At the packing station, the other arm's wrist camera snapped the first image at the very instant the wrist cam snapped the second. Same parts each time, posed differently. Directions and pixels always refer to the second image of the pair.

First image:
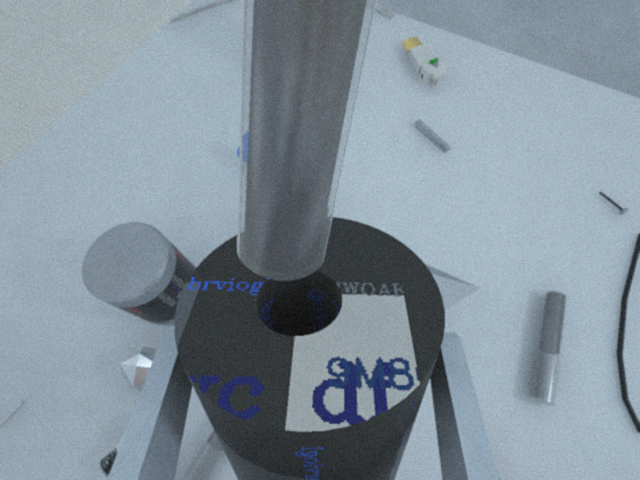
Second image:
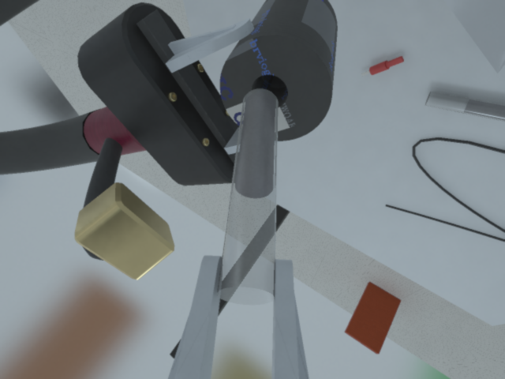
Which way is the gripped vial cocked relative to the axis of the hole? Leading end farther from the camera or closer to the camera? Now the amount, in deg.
2.9 degrees closer
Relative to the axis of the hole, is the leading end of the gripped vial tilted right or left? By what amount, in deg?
10.4 degrees left
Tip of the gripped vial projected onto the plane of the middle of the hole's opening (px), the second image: (266, 88)
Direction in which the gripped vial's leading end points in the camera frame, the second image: [0.06, -0.80, 0.60]

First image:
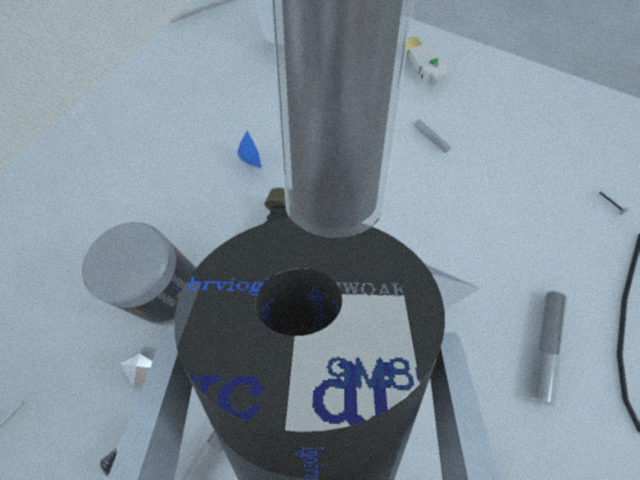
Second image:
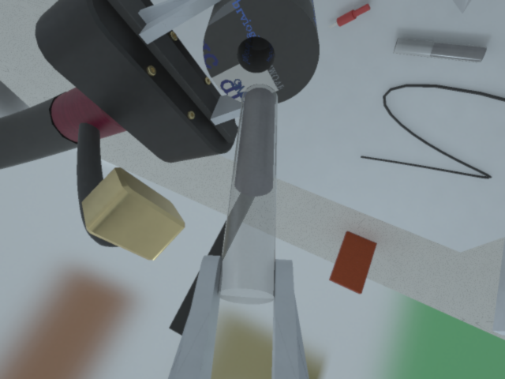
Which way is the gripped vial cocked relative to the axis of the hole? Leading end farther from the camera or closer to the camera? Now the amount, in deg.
1.2 degrees closer
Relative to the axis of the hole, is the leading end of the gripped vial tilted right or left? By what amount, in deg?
0.2 degrees left
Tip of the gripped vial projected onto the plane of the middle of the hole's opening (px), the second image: (262, 68)
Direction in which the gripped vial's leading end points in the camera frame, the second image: [0.06, -0.82, 0.57]

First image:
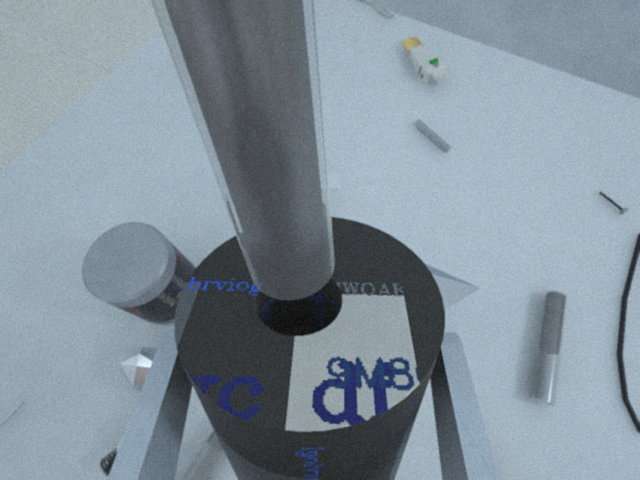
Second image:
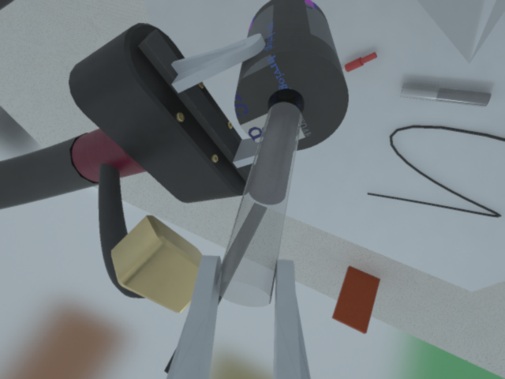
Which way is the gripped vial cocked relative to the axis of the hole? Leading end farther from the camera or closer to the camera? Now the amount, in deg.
0.0 degrees
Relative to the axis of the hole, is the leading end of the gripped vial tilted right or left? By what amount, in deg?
8.2 degrees right
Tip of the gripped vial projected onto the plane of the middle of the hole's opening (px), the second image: (284, 105)
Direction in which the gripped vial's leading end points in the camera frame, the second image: [0.21, -0.73, 0.65]

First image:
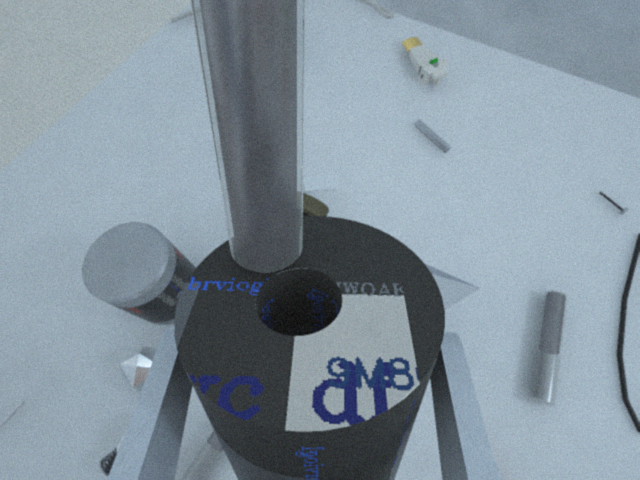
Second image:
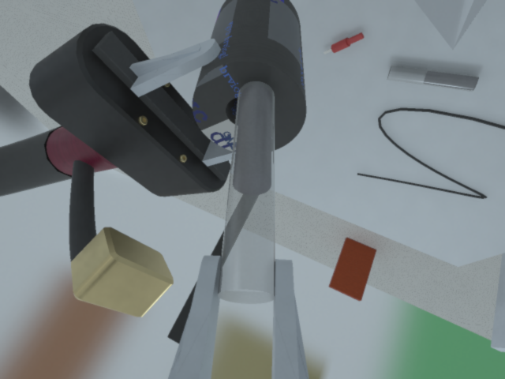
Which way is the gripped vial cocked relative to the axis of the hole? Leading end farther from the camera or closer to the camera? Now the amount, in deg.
2.8 degrees closer
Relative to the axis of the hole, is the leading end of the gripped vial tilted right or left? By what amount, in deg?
1.7 degrees left
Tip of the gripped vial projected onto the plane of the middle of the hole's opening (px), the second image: (256, 90)
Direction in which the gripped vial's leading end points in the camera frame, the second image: [0.04, -0.83, 0.56]
